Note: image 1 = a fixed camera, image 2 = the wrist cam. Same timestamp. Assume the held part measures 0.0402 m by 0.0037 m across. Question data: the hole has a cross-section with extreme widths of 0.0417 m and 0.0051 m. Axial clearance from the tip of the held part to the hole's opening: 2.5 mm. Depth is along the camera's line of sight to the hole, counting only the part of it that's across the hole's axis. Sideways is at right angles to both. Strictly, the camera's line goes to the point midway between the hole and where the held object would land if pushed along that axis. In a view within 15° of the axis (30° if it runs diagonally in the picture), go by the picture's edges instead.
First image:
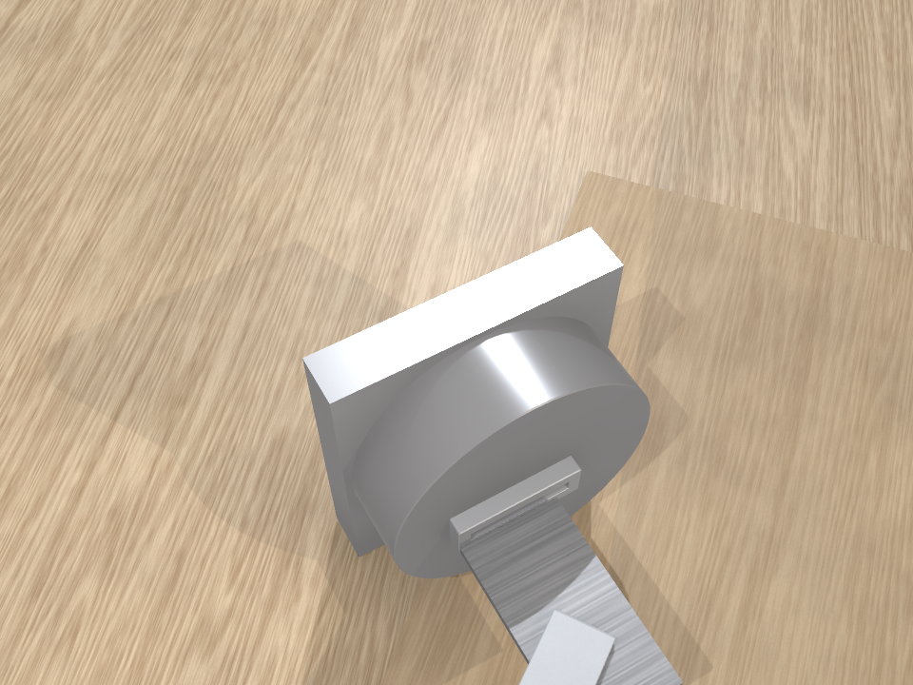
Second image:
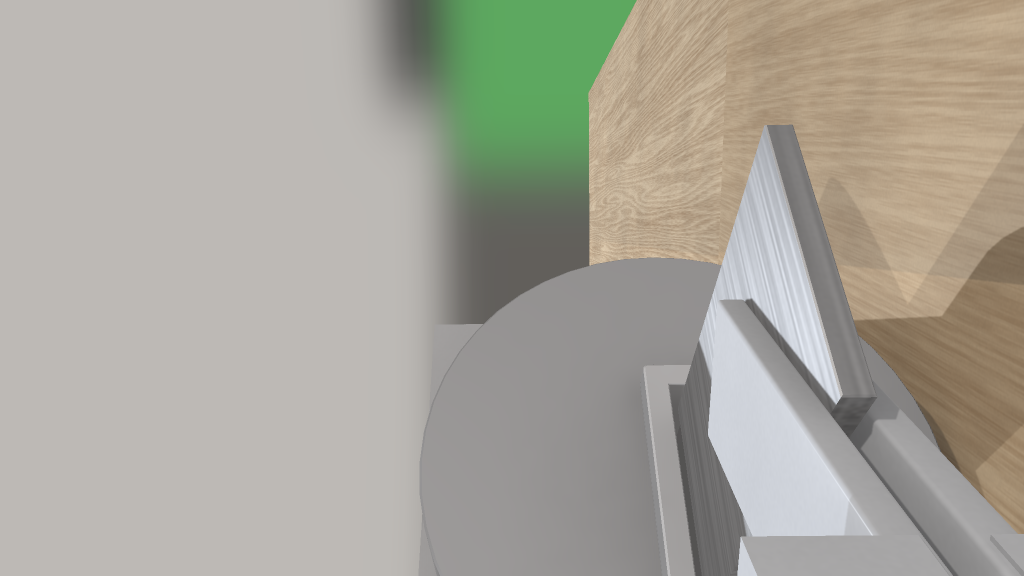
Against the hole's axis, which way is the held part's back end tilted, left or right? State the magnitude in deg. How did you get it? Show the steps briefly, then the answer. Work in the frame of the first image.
Tip at [508, 524]
50 mm back along its center line: [585, 643]
If it were straight, that would be at [586, 642]
The difference has a component of 1.3 px left
At about 2.98 px/mm, that's 1.3 / 2.98 = 0.4 mm
Its back end leans asin(0.4 / 50) = 0° that way
Answer: 0 deg
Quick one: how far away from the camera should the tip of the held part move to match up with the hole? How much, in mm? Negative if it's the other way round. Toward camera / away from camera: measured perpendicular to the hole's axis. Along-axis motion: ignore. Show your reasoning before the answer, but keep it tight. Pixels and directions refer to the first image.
The first image: tip at [508, 524], hole at [520, 510]
The second image: tip at [700, 502], hole at [694, 475]
Let g be the gap along the axis, d the offset away from the first image's camera, and s the offset to the right in the first image
s ≈ -6.3 mm
In the first image it looks 1.6 mm out along the axis: 0.93 g + 0.36 d = 1.6
In the second image it looks 2.8 mm across the axis (right is positive): 0.73 d - 0.68 s = 2.8
Solving: g = 2.5 mm, d = -2.0 mm
Answer: 2.0
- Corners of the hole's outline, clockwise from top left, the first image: [471, 534], [569, 481], [568, 488], [471, 540]
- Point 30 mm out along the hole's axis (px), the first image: [566, 578]
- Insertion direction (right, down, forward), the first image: [-0.50, -0.71, 0.50]
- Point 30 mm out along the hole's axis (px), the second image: [724, 400]
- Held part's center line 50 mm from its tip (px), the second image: [760, 365]
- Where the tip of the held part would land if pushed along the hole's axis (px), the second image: [698, 507]
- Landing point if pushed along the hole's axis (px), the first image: [505, 518]
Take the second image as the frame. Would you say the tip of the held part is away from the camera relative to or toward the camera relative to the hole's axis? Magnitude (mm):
Toward, 6.0 mm
